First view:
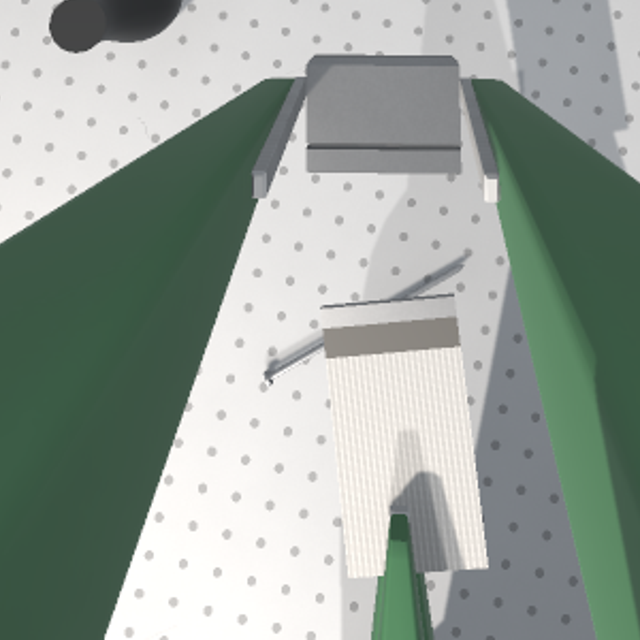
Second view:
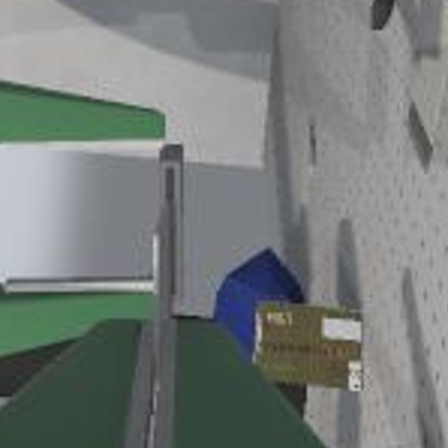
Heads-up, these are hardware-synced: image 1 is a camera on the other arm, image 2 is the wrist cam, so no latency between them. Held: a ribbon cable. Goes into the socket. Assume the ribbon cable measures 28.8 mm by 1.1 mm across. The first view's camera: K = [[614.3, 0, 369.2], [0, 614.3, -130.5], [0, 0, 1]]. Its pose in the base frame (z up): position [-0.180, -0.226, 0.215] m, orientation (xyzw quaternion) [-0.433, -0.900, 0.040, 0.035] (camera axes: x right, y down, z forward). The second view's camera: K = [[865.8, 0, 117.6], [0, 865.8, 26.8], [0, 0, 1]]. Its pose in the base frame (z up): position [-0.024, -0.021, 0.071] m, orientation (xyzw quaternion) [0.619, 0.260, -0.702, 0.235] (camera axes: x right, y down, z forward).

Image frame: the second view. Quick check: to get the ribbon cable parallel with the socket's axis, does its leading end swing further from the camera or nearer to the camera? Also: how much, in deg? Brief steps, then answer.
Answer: If it were straight, the ribbon cable would be seen about 17° from end-on
It's seen about 11° from end-on
Its back end leans 17 - 11 = 6° nearer to the camera, so its leading end points further from the camera
Final answer: nearer, 6°
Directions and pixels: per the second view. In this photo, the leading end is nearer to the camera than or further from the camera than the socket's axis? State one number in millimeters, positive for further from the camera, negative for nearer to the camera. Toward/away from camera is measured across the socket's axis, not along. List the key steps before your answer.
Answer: The second view: leading end at [170, 266], socket at [171, 231]
The first view: leading end at [387, 301], socket at [383, 168]
Let g be the gap along the axis, d the offset away from the second view's camera, and s the offset to the right in the second view
s ≈ 0.4 mm
In the second view it looks 6.7 mm out along the axis: 0.26 g + 0.96 d = 6.7
In the first view it looks 25.5 mm out along the axis: 0.93 g + 0.02 d - 0.36 s = 25.5
Solving: g = 27.6 mm, d = -0.5 mm
Final answer: -0.5
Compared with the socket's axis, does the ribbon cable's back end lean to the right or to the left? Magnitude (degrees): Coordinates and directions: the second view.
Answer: left, 1°
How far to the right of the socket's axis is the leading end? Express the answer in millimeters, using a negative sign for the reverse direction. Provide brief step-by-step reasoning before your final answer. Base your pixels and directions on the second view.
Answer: Leading end at [170, 266], socket at [171, 231]
Gap along the axis ≈ 27.5 mm
Pushed straight in, it lands at [172, 229]
Its miss has a component of 1.7 px to the right
Scale that way ≈ 4.35 px/mm
Offset = 1.7 / 4.35 = 0.4 mm
Final answer: 0.4
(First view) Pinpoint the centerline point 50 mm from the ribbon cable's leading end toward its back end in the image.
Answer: [416, 558]
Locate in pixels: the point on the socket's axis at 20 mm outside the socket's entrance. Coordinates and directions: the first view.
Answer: [384, 265]
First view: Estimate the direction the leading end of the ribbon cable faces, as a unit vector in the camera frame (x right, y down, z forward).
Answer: [-0.12, -0.99, 0.10]
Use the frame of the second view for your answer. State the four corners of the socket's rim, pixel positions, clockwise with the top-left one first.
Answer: [166, 167], [174, 167], [175, 295], [167, 295]
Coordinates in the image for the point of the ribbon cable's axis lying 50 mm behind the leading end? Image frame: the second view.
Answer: [157, 335]
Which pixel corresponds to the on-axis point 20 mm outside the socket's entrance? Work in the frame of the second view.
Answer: [169, 257]
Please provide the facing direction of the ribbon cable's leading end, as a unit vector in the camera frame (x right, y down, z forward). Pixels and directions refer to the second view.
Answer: [0.10, 0.08, 0.99]
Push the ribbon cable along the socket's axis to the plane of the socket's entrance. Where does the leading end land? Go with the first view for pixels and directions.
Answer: [385, 168]
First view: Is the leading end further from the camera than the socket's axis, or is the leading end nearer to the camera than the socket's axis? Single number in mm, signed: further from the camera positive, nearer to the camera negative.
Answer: 0.4
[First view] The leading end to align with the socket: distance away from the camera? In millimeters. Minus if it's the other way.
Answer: -0.4
